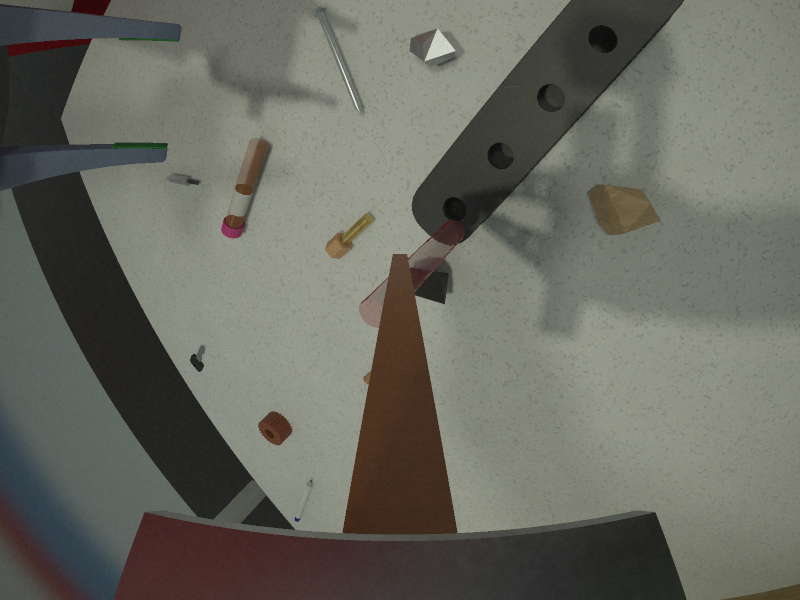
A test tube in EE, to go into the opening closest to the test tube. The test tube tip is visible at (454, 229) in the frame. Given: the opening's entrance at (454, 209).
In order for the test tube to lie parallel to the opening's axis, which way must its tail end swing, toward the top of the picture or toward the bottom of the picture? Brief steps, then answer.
Tip at (454, 229)
50 mm back along its center line: (403, 282)
If it were straight, that would be at (404, 273)
The difference has a component of 9.9 px toward the bottom of the picture
At about 2.75 px/mm, that's 9.9 / 2.75 = 3.6 mm
Its tail end leans asin(3.6 / 50) = 4° that way, so its tip points toward the top of the picture
Answer: Up
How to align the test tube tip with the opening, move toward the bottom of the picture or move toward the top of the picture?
Up
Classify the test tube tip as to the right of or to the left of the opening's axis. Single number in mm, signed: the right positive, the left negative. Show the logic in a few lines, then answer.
Tip at (454, 229), opening at (454, 209)
Gap along the axis ≈ 23.4 mm
Pushed straight in, it lands at (471, 216)
Its miss has a component of 17.0 px to the right
Scale that way ≈ 2.0 px/mm
Offset = 17.0 / 2.0 = 8.5 mm
Answer: +8.5
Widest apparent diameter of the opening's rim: 25 px
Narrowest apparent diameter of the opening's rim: 23 px
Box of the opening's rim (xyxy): [442, 197, 466, 221]
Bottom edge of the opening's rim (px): (453, 221)
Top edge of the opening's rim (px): (455, 197)
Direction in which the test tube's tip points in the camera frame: [0.45, -0.49, 0.75]
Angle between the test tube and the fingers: 27 deg
